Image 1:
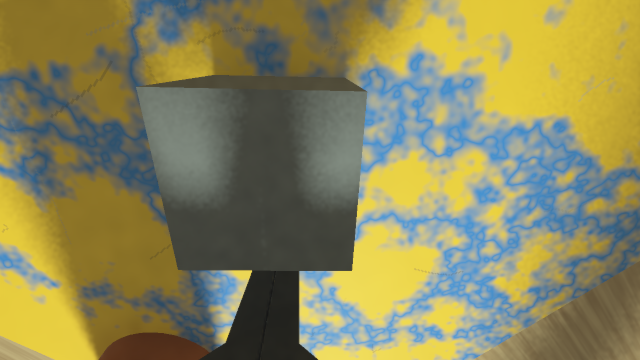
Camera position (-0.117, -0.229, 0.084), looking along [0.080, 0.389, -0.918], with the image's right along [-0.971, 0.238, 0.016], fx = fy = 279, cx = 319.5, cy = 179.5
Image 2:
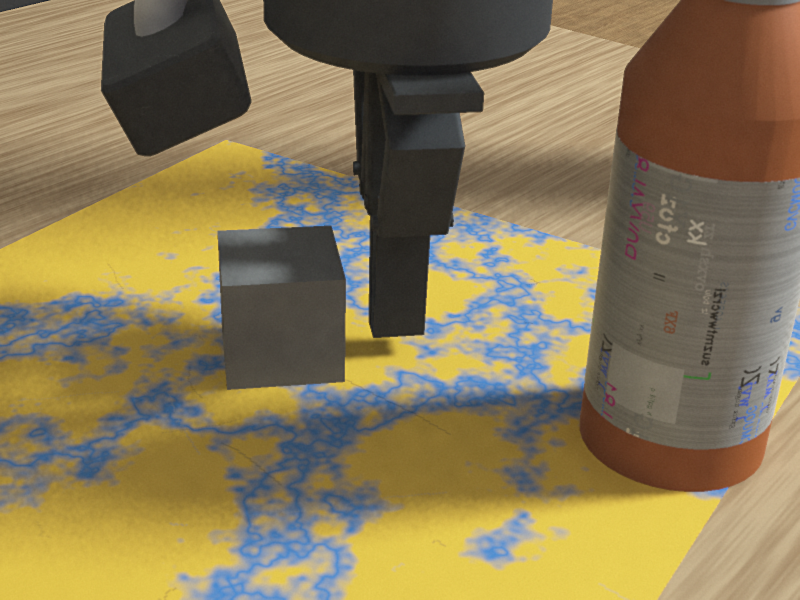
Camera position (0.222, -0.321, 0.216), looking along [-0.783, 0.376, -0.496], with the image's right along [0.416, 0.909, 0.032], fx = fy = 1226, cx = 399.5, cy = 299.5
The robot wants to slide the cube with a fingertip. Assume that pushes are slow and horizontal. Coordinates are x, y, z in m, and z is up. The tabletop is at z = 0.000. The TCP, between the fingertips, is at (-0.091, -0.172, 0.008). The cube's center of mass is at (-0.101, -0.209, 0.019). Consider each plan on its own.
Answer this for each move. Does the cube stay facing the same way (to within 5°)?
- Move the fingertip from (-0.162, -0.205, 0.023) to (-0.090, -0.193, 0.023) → No
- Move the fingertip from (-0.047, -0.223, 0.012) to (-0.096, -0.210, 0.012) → Yes
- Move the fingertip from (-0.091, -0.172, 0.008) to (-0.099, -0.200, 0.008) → Yes
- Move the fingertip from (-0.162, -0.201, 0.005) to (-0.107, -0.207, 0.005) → Yes
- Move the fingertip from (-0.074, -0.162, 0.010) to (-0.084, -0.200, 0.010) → No
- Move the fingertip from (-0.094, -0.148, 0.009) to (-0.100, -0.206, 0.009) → Yes
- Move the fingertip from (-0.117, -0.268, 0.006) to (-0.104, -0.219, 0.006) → Yes
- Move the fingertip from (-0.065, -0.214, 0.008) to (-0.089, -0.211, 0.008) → Yes
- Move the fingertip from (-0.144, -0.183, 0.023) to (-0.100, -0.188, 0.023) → No
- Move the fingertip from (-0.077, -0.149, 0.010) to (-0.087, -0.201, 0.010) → No
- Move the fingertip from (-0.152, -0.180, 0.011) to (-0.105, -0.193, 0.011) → No
